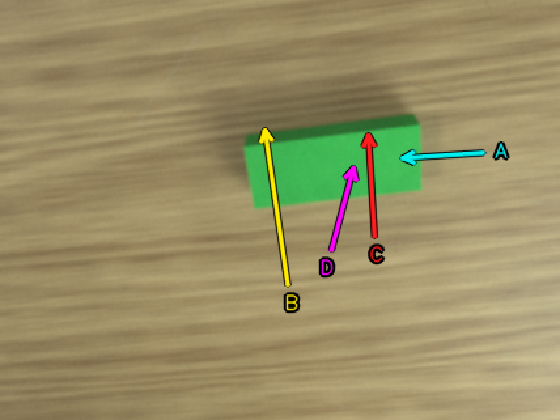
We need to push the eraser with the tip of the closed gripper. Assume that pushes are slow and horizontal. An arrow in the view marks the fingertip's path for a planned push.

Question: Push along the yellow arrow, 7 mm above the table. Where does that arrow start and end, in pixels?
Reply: From (287, 284) to (265, 130)

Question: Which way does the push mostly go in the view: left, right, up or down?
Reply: up

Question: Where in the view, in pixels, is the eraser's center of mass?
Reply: (332, 162)

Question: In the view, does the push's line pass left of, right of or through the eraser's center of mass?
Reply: Left of it

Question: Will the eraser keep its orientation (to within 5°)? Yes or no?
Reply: No
